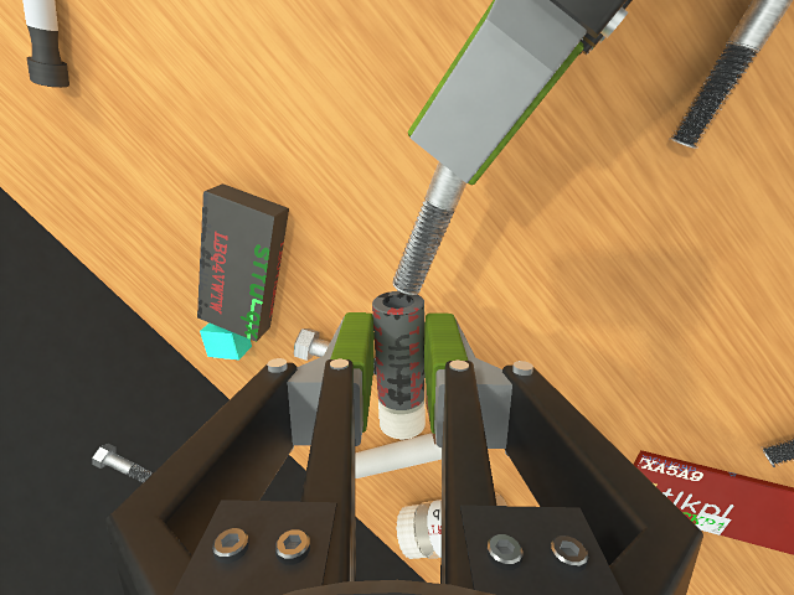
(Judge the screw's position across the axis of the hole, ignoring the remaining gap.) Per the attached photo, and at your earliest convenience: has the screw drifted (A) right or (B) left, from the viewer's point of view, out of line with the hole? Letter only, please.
A
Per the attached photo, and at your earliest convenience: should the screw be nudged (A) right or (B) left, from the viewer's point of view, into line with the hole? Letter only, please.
B
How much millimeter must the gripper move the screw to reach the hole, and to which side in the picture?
2.6 mm to the left
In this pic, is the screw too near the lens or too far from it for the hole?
Too far
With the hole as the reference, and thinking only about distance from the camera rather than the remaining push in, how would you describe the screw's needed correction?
Closer to the camera
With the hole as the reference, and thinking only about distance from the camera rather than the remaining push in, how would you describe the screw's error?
Further from the camera than the target
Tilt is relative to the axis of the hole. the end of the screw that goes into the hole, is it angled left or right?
left
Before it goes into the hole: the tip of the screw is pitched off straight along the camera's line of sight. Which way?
Away from the lens
